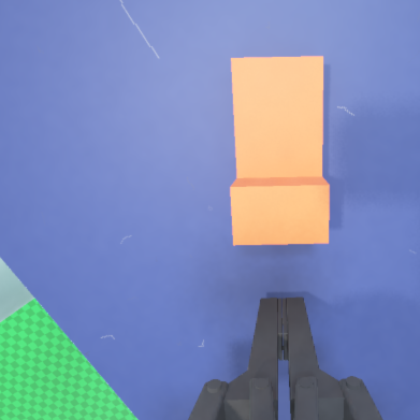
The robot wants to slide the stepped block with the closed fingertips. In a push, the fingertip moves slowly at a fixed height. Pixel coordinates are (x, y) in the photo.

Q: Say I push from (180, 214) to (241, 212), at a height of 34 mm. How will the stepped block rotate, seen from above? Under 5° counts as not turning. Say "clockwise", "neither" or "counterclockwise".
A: counterclockwise
